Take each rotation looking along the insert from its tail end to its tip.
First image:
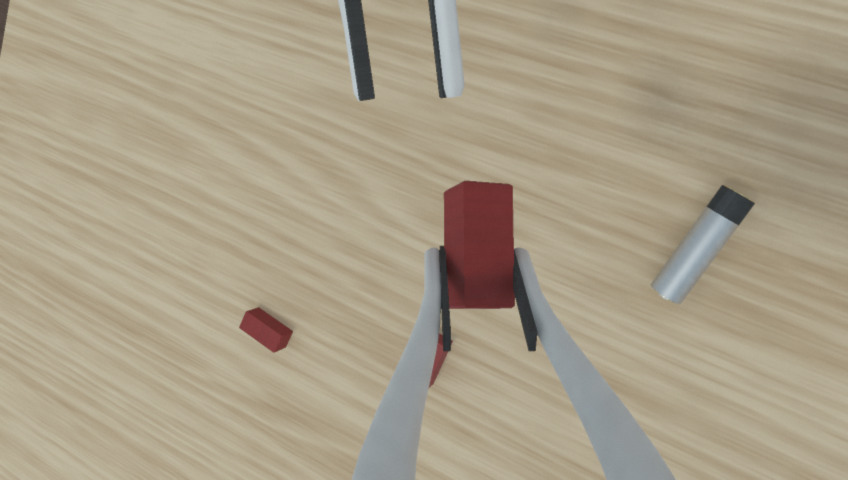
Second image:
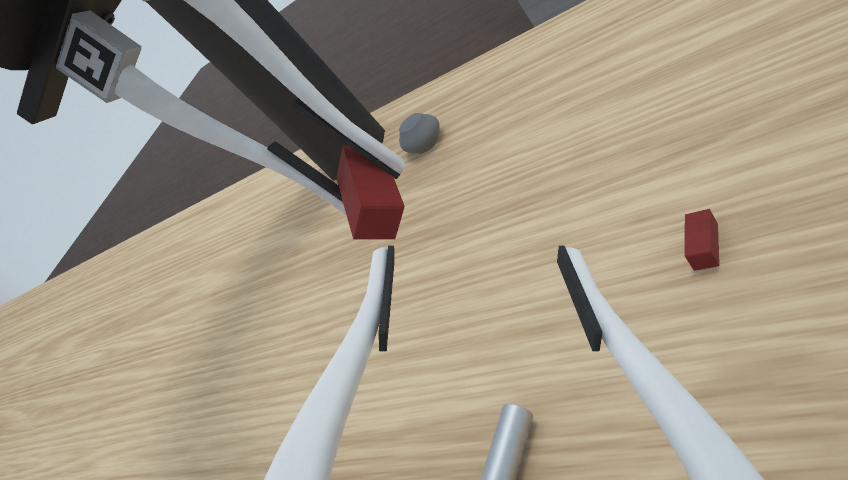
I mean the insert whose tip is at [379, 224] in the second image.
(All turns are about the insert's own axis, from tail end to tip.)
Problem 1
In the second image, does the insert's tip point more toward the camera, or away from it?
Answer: toward
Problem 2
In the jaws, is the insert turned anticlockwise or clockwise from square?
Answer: clockwise
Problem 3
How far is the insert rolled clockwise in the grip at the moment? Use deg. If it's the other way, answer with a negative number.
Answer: 19
